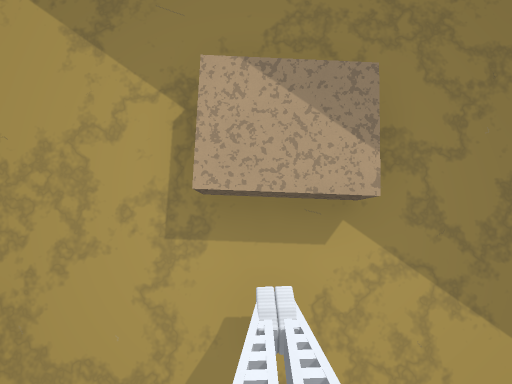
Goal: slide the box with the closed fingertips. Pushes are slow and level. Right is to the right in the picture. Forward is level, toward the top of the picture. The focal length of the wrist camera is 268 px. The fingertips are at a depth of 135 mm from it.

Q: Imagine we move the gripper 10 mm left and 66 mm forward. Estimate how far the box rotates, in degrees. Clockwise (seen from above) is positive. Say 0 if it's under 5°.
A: 10

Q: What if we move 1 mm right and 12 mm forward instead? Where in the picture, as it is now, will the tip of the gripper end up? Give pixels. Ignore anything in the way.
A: (274, 274)

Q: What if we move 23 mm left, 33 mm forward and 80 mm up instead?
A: (196, 247)

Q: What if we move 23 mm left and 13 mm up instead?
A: (225, 307)

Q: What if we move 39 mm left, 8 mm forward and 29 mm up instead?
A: (180, 299)

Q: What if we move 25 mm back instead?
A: (274, 351)

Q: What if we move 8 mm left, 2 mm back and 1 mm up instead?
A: (258, 302)
